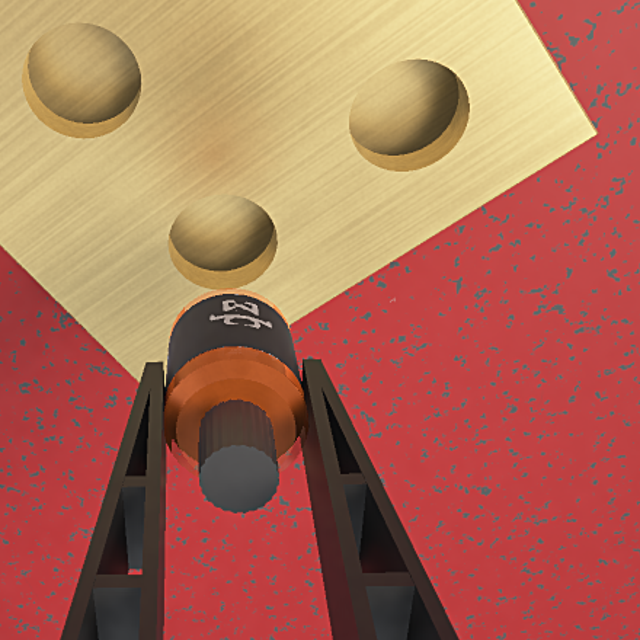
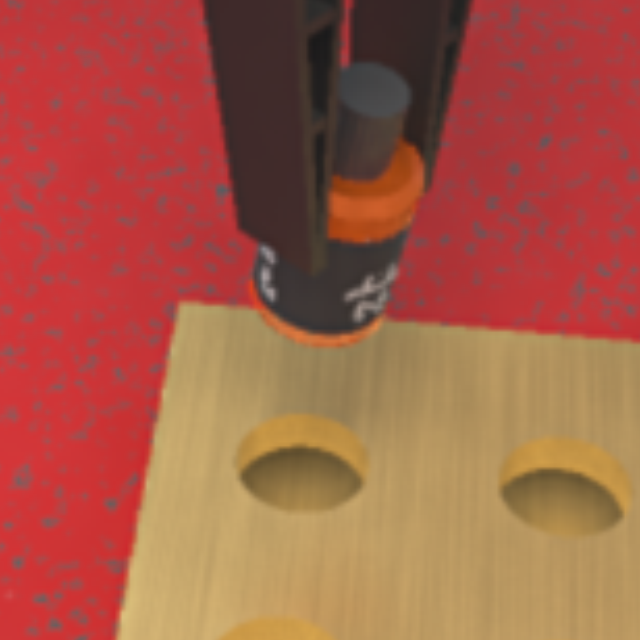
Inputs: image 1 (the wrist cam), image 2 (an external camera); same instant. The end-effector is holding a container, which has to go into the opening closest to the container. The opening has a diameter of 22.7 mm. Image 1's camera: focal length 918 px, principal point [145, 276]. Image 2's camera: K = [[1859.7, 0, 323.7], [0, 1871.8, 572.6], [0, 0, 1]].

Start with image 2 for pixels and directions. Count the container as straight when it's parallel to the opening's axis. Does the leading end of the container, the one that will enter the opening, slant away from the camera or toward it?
away
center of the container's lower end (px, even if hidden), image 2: [315, 303]
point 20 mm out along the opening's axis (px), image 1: [226, 294]

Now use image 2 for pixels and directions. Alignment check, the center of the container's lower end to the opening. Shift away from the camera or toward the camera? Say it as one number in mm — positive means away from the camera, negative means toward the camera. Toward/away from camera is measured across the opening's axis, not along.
+0.3
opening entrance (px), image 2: [302, 462]

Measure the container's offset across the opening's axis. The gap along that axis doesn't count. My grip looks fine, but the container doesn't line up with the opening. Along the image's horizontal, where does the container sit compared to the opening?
To the right of it.
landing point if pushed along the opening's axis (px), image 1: [221, 240]
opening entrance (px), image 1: [222, 243]
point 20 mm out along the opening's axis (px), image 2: [307, 376]
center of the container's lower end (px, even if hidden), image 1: [229, 339]

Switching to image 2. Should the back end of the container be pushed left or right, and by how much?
Left, 8.1°
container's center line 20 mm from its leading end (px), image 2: [340, 210]
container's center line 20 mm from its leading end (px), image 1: [233, 395]
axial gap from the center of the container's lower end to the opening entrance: 36.0 mm
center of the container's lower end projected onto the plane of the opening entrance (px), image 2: [306, 464]

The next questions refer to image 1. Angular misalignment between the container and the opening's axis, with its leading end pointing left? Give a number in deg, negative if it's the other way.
-0.4
